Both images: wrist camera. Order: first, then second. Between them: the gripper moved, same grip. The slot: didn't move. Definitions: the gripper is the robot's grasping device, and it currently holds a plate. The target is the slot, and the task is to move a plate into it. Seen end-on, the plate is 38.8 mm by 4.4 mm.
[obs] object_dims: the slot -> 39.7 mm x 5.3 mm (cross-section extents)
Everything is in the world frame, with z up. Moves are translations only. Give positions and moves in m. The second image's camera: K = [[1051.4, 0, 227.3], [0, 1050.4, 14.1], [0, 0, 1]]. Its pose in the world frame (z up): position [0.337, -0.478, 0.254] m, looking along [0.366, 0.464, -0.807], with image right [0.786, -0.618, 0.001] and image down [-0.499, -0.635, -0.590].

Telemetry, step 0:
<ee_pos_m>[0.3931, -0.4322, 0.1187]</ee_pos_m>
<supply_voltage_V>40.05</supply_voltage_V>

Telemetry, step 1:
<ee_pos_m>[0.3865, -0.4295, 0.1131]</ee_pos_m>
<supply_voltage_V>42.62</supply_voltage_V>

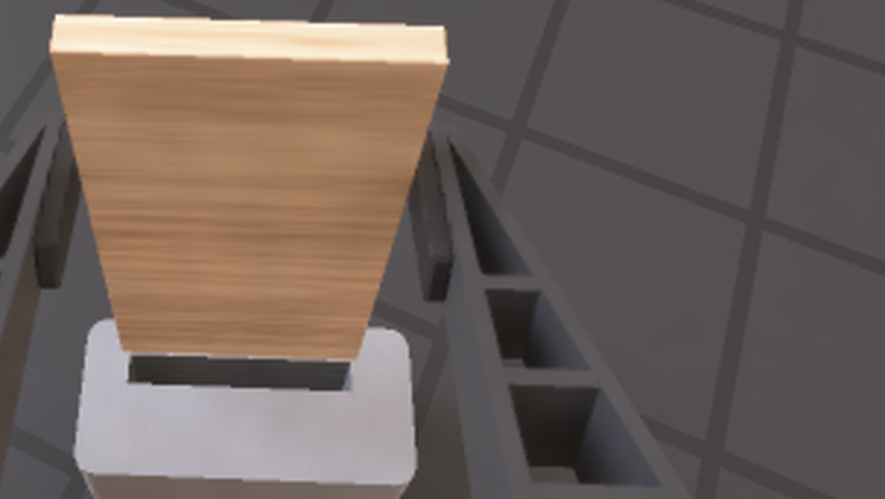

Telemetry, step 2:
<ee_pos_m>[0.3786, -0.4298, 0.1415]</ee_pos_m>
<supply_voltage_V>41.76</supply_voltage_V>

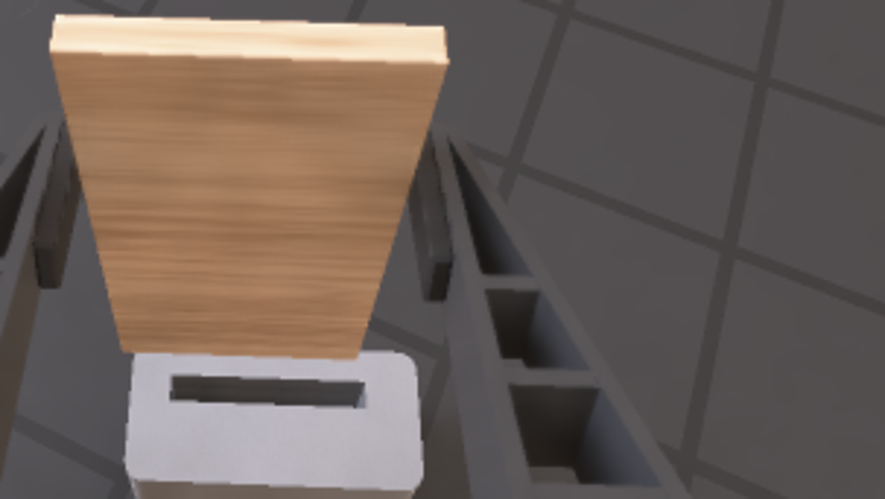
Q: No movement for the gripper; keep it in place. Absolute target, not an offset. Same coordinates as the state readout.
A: [0.3786, -0.4298, 0.1415]
